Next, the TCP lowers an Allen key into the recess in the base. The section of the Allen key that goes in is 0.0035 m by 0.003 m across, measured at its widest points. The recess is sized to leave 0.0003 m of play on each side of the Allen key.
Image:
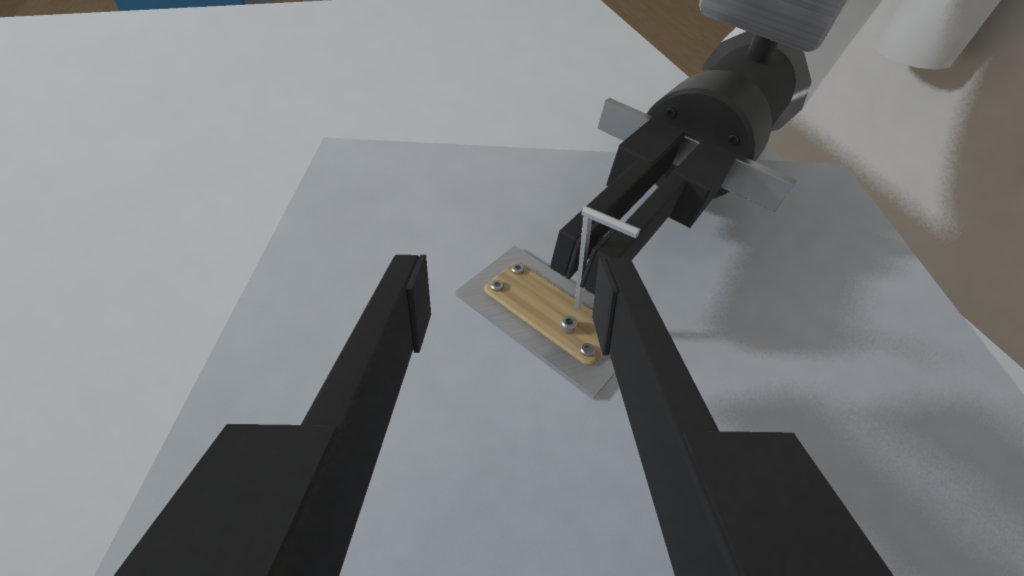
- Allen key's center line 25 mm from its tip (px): (582, 267)
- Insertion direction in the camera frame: [-0.04, 0.65, 0.76]
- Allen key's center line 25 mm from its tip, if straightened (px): (587, 267)
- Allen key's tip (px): (578, 306)
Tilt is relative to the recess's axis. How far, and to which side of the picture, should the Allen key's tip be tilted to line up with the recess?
5° to the left
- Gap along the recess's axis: 9.4 mm
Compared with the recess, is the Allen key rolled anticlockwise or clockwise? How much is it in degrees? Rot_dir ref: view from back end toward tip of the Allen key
Unclear from this view: somewhere between 13° clockwise and 25° anticlockwise. I'd look again from closer, or from another side.
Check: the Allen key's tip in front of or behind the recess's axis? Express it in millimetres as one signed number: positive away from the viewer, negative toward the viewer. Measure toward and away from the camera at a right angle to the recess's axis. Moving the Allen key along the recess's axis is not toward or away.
+2.0
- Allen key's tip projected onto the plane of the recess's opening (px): (574, 319)
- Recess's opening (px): (569, 321)
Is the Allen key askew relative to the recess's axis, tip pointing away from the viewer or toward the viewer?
Away
